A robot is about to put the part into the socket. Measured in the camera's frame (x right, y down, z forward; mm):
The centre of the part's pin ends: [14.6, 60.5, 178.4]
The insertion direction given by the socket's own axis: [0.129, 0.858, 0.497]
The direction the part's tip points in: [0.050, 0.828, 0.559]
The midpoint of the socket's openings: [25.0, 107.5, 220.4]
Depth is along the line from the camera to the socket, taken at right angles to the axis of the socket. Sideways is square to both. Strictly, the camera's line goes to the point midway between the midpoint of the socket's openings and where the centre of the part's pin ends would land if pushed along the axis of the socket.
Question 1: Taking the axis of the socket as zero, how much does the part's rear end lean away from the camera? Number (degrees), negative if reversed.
-4
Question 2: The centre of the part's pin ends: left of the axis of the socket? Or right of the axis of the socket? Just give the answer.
left
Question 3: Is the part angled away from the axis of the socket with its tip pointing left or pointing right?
left
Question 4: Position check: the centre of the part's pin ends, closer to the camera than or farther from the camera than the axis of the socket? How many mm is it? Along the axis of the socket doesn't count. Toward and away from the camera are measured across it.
closer, 13 mm
